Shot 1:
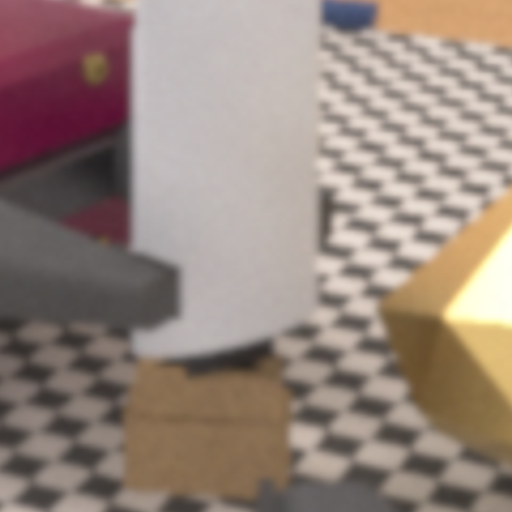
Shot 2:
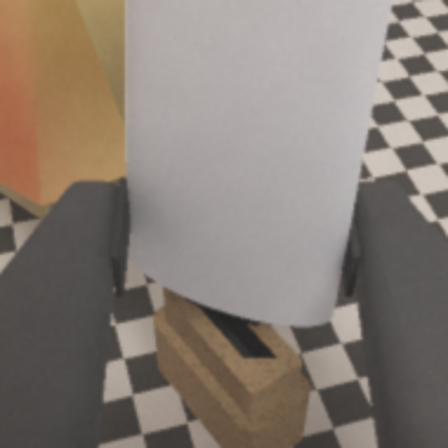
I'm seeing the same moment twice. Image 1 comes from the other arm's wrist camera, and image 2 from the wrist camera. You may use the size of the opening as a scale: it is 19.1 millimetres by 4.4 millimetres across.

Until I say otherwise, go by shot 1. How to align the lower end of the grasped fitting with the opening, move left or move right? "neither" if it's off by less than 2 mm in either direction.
Left

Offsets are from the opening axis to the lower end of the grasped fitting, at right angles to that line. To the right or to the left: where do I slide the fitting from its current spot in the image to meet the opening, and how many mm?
To the left, 2.8 mm

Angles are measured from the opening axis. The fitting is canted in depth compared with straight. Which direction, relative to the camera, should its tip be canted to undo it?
Toward the camera

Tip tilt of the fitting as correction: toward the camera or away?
As correction, the tip should be tilted 2° toward the camera.

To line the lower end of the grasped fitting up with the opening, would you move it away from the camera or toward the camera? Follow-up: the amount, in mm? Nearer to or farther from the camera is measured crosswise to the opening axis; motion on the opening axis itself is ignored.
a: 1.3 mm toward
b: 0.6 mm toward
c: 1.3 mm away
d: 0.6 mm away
c

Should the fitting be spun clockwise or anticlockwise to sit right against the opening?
clockwise

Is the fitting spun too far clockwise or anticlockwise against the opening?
anticlockwise

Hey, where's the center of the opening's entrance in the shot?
(209, 363)

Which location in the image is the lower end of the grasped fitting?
(226, 364)

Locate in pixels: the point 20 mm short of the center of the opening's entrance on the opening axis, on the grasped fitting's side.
(212, 254)

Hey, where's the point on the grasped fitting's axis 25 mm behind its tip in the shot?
(227, 228)

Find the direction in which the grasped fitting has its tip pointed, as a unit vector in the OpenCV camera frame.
[0.06, 0.79, 0.61]

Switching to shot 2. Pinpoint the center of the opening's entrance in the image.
(229, 323)

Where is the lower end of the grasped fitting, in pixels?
(224, 306)

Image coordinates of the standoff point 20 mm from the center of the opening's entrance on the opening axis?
(231, 240)

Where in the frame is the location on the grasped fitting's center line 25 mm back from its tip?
(234, 196)

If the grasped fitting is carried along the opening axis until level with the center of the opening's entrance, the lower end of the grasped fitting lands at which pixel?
(224, 308)

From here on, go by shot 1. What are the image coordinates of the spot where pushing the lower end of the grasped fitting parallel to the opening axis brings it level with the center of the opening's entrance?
(226, 367)
